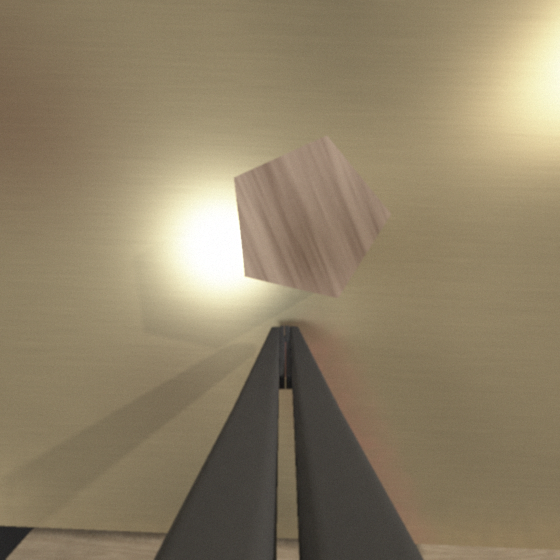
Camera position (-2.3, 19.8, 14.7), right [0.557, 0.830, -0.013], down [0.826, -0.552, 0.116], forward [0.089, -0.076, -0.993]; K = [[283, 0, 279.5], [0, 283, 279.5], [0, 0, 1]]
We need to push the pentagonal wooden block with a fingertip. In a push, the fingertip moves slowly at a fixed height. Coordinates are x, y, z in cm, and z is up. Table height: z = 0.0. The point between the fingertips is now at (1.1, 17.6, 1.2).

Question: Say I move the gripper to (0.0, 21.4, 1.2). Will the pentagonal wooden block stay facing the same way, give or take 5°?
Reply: No

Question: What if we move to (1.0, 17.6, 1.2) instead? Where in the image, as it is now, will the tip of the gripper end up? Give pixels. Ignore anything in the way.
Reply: (283, 329)

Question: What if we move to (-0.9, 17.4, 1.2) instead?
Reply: (258, 299)

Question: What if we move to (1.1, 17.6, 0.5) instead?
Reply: (284, 326)

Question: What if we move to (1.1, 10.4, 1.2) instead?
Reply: (167, 406)

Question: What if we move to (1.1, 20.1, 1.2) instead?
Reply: (327, 303)
